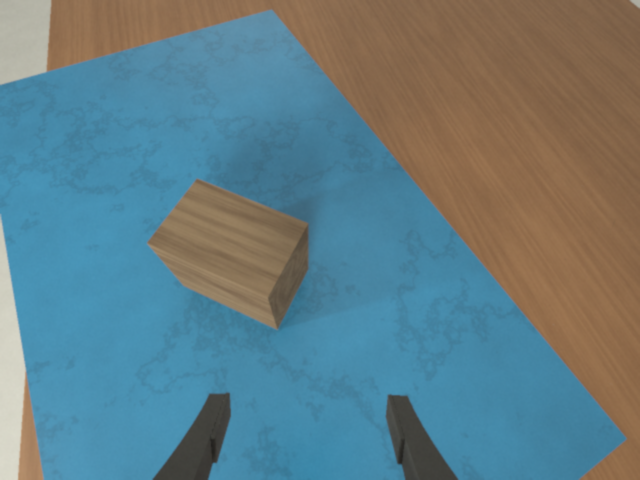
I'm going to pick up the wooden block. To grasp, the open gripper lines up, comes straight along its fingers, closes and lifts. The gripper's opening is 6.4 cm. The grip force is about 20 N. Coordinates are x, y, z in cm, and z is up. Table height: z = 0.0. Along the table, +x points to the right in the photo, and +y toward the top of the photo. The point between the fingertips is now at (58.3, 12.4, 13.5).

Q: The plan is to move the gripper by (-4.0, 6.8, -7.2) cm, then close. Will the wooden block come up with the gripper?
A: No.

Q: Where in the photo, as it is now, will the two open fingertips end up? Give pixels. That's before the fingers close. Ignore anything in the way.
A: (203, 299) and (298, 300)
